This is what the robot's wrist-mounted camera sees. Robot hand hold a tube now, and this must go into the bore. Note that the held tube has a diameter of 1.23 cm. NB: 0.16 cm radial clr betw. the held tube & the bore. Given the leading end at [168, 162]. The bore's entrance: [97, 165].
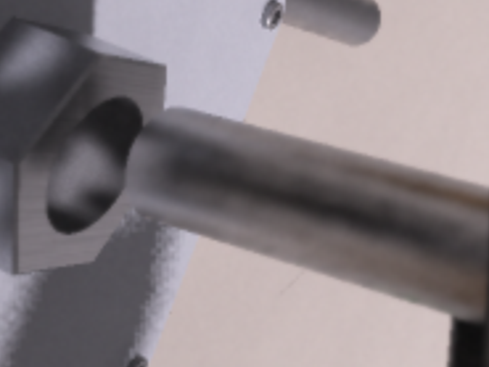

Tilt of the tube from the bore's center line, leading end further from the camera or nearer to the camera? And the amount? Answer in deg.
13 deg further

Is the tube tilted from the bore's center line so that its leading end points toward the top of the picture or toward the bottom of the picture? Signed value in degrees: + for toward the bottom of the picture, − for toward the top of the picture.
5

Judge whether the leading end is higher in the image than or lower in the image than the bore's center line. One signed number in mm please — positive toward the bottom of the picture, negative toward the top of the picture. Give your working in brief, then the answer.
Leading end at [168, 162], bore at [97, 165]
Gap along the axis ≈ 6.4 mm
Pushed straight in, it lands at [117, 141]
Its miss has a component of 29.6 px toward the top of the picture
Scale that way ≈ 9.62 px/mm
Offset = 29.6 / 9.62 = 3.1 mm
Answer: -3.1

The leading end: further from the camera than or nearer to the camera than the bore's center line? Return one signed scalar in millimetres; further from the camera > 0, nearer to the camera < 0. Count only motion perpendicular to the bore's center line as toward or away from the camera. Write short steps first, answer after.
Leading end at [168, 162], bore at [97, 165]
Gap along the axis ≈ 6.4 mm
Pushed straight in, it lands at [117, 141]
Its miss has a component of 6.9 px further from the camera
Scale that way ≈ 4.71 px/mm
Offset = 6.9 / 4.71 = 1.5 mm
Answer: 1.5
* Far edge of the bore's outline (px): [129, 178]
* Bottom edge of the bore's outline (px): [62, 233]
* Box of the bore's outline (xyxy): [46, 96, 143, 234]
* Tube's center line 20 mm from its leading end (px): [324, 208]
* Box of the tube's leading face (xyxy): [125, 106, 207, 219]
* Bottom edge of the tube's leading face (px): [145, 217]
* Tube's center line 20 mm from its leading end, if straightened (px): [334, 232]
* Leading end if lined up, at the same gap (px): [149, 187]
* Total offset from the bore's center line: 3.4 mm
